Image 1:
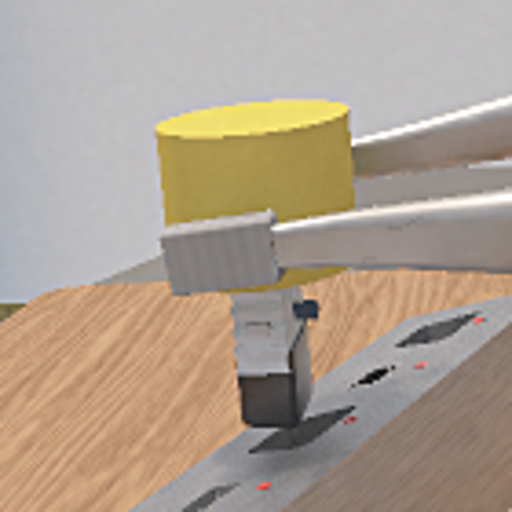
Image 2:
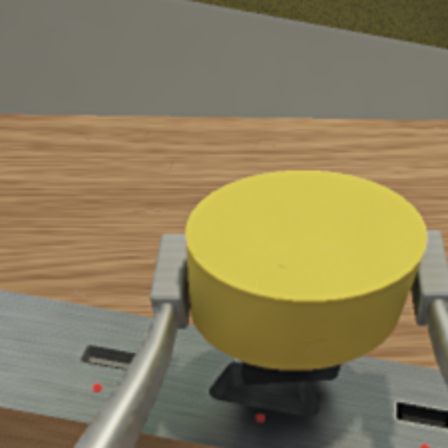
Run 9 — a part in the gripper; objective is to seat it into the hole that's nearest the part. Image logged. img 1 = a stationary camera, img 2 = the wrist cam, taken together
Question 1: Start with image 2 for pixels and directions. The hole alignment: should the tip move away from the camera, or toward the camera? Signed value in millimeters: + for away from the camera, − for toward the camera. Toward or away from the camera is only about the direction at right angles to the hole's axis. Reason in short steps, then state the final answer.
Image 2: tip at (287, 364), hole at (267, 386)
Image 1: tip at (277, 412), hole at (300, 431)
Let g be the gap along the axis, d the offset away from image 2's camera, and s the offset to the right in image 2
s ≈ 3.8 mm
In image 2 it looks 5.5 mm out along the axis: 0.65 g + 0.76 d - 0.01 s = 5.5
In image 1 it looks 4.0 mm out along the axis: 0.98 g + 0.07 d + 0.16 s = 4.0
Solving: g = 3.1 mm, d = 4.6 mm
=> -4.6

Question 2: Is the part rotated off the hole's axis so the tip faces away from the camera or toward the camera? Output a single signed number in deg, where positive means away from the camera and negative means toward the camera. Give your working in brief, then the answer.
If it were straight, the part would be seen about 42° from end-on
It's seen about 30° from end-on
Its tail end leans 42 - 30 = 12° toward the camera, so its tip points away from the camera
=> +12

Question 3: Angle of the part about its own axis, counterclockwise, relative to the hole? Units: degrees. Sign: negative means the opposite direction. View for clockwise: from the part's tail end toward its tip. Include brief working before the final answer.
Across its tip, its midline runs from (243, 367) to (331, 362)
Matched to the hole, that would run from (244, 356) to (331, 372)
So it's rolled about 15° counterclockwise
=> +15

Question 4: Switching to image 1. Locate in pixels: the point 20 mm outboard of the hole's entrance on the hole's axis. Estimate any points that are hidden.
(265, 309)

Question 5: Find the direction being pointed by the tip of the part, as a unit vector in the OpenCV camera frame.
[0.08, 0.91, 0.41]

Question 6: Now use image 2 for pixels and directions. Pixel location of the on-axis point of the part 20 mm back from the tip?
(295, 315)

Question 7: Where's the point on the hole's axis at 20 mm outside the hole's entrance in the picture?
(276, 323)

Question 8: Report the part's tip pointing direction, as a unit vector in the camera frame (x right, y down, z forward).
[-0.08, 0.60, 0.79]

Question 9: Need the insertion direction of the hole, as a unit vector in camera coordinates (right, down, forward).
[-0.12, 0.76, 0.64]

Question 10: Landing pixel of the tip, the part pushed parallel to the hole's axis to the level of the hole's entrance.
(286, 373)

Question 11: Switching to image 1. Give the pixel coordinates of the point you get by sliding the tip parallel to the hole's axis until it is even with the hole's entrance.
(282, 430)

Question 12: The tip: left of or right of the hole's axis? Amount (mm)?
Left, 2.7 mm

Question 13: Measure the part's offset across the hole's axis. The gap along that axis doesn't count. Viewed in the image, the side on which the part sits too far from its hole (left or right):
Left

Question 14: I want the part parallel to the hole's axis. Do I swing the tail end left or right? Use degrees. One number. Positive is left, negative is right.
+11

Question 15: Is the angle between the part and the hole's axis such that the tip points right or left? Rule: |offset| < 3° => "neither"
Left
